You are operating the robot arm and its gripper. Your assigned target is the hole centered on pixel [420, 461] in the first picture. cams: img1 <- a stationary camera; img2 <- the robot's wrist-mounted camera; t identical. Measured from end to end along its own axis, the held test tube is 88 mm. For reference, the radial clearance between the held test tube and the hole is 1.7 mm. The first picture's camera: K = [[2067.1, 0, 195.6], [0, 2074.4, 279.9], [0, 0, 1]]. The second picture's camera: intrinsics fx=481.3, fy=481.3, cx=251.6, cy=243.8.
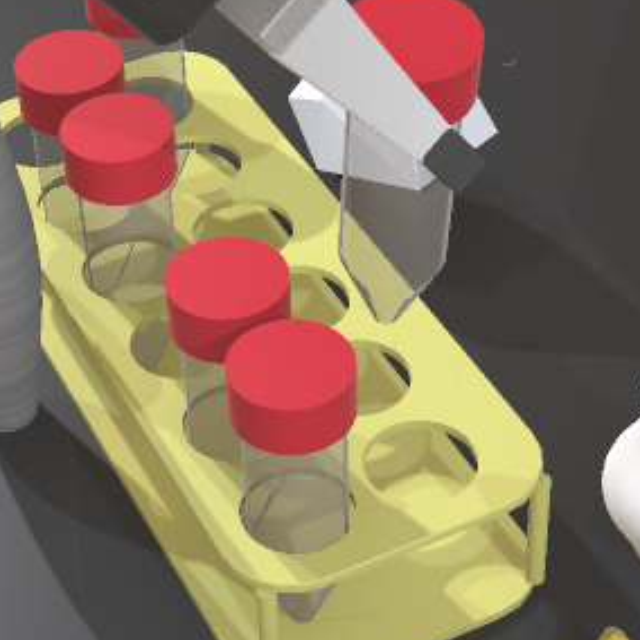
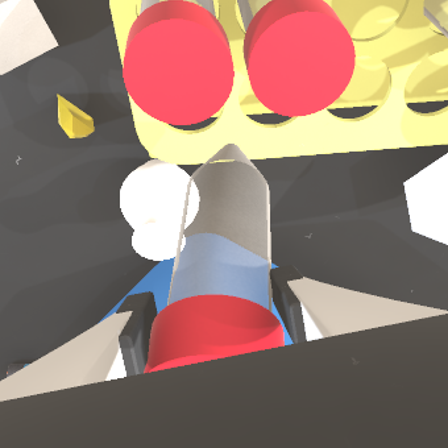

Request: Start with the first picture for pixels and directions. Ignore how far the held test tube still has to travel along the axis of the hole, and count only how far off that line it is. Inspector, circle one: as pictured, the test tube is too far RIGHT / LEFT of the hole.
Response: Left
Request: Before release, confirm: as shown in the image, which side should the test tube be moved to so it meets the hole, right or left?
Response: Right
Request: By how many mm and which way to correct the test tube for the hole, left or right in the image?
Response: 8 mm right
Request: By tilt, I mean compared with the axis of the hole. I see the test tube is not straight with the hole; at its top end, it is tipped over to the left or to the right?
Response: It is tipped to the right.
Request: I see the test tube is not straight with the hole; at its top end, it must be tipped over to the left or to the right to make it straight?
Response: It must be tipped to the left.
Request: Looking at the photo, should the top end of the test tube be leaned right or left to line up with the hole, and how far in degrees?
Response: Left, 4°
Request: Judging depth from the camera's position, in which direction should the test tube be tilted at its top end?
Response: Away from the camera's position
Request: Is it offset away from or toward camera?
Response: Away
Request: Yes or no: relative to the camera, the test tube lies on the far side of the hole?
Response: Yes
